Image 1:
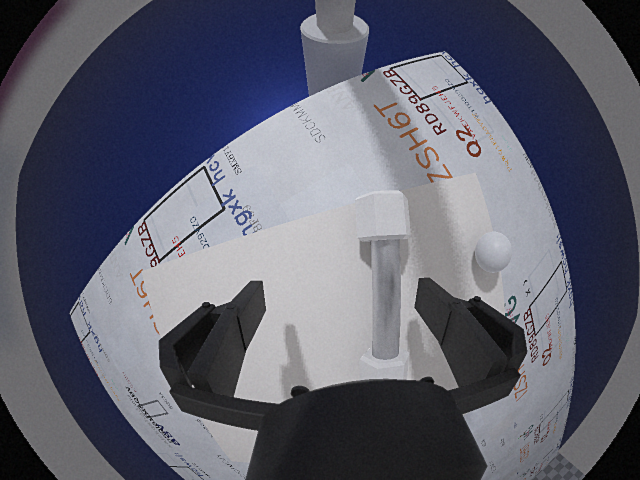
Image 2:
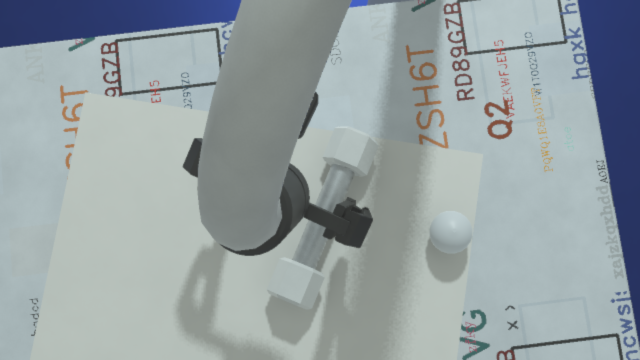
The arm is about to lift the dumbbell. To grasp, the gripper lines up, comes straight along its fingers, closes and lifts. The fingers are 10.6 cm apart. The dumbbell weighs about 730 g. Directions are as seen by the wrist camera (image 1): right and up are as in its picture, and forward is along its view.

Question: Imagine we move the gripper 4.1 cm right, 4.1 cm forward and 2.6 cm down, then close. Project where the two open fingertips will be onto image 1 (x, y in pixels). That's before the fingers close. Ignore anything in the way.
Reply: [323, 314] and [435, 307]

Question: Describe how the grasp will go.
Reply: It's held firmly, and lifts cleanly.

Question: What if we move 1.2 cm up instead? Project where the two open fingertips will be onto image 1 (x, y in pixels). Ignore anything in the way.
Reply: [263, 278] and [417, 276]
